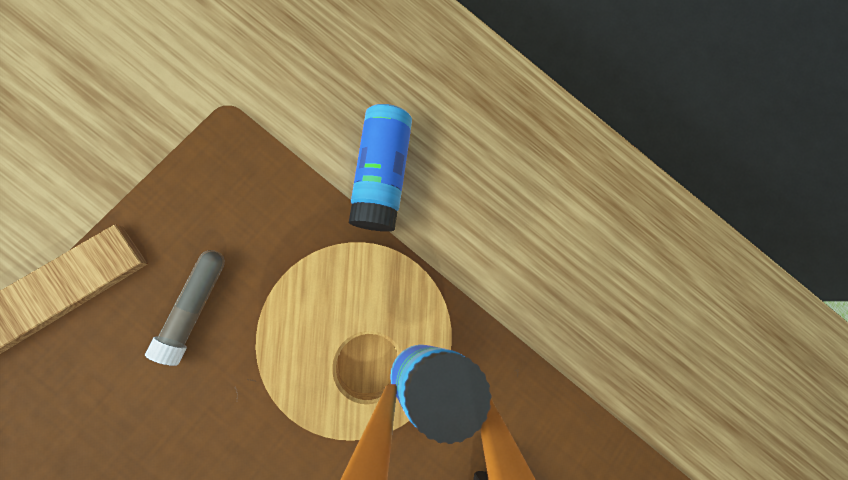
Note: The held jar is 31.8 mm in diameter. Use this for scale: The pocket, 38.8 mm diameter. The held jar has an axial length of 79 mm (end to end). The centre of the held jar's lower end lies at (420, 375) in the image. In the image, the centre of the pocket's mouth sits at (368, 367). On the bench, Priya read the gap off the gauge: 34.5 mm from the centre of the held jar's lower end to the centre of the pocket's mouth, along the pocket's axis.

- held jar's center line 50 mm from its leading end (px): (435, 387)
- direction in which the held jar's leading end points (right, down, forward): [-0.14, 0.21, 0.97]
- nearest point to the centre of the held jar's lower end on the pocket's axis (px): (369, 376)
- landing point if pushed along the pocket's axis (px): (412, 365)
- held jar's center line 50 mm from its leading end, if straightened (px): (436, 395)

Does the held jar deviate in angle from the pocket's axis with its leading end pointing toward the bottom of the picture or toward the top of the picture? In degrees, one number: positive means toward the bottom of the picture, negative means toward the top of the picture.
+3.7

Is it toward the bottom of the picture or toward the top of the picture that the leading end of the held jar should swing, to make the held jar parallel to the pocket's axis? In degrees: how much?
up, 3.7°

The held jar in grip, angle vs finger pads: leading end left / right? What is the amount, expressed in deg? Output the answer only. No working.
left, 7.8°

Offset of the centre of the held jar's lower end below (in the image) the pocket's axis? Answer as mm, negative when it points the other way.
-0.2
